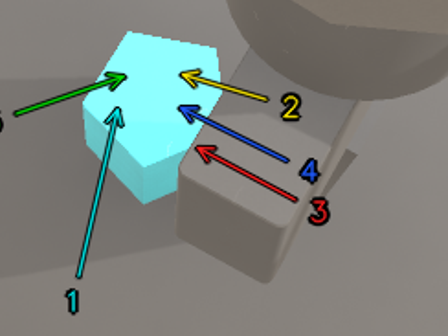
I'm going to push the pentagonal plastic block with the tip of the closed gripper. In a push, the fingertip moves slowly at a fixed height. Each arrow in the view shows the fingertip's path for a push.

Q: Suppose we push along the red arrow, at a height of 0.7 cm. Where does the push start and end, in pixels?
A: From [295, 199] to [198, 147]

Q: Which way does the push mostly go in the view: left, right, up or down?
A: left

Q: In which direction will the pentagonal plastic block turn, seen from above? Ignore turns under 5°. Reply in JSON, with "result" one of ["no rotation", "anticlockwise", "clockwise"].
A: {"result": "no rotation"}
